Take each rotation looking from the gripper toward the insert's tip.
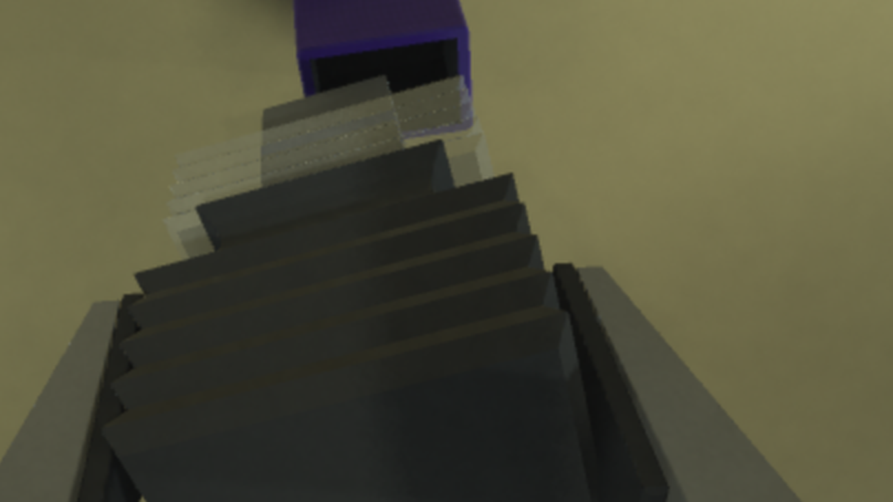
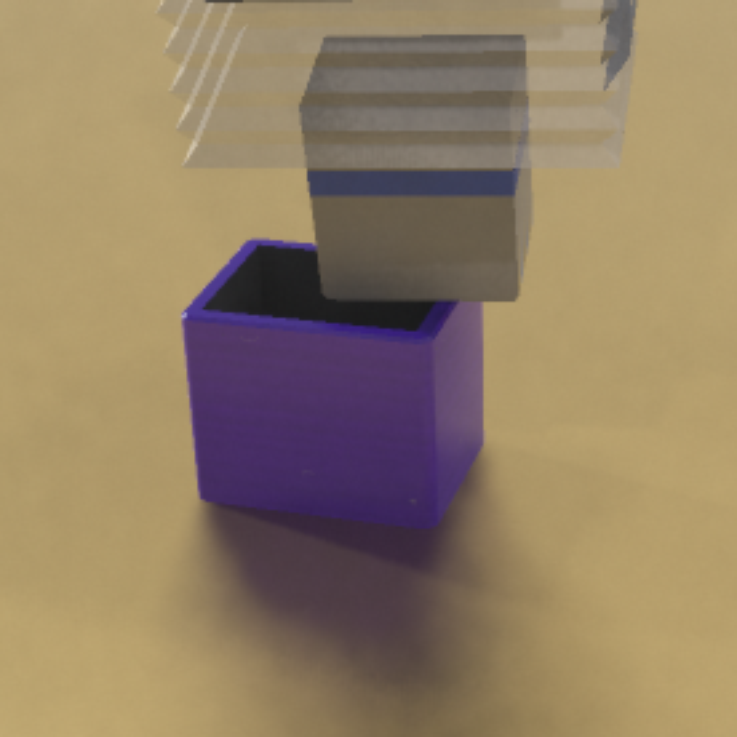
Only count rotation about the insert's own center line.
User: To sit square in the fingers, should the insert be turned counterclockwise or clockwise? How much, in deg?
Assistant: Clockwise, 13°
